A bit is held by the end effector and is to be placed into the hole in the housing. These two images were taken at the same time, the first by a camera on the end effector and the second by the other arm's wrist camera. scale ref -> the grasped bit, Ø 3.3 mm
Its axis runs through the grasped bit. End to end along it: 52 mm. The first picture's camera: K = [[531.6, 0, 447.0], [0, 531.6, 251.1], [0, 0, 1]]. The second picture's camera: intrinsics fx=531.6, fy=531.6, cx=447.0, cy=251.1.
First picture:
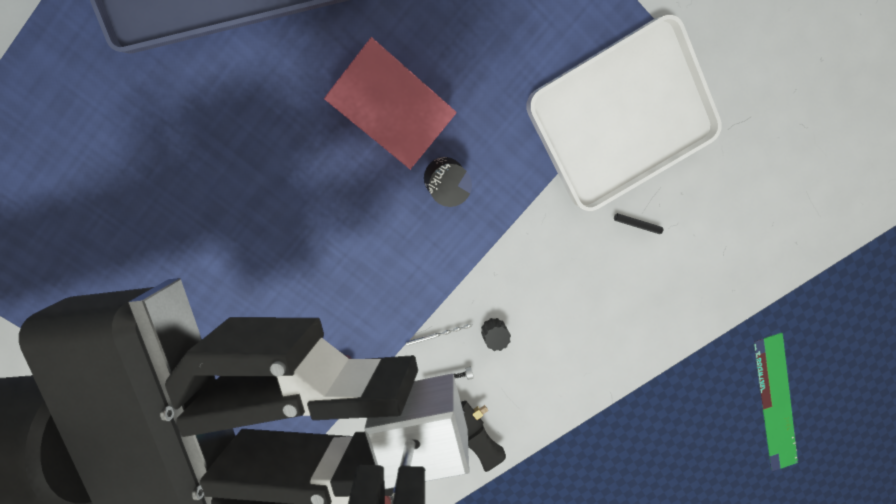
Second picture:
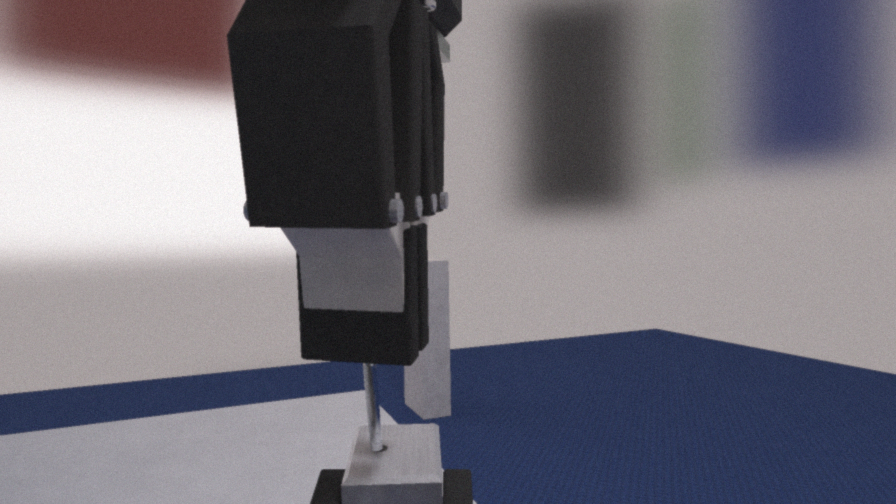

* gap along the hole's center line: 0.4 mm
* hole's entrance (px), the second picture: [380, 448]
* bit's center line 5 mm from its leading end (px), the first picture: [407, 453]
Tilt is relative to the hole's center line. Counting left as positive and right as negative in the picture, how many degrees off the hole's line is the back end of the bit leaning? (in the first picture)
4°
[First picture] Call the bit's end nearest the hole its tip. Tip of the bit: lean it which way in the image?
Left
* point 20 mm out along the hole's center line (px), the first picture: [409, 491]
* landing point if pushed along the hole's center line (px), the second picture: [376, 450]
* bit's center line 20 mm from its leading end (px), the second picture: [370, 375]
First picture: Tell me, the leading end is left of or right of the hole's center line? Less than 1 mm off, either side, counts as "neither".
left
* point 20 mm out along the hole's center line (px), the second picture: [378, 373]
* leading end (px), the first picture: [410, 443]
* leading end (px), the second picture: [376, 448]
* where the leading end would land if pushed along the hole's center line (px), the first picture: [410, 442]
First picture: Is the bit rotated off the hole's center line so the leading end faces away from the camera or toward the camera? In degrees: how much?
away, 1°
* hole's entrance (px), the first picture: [414, 444]
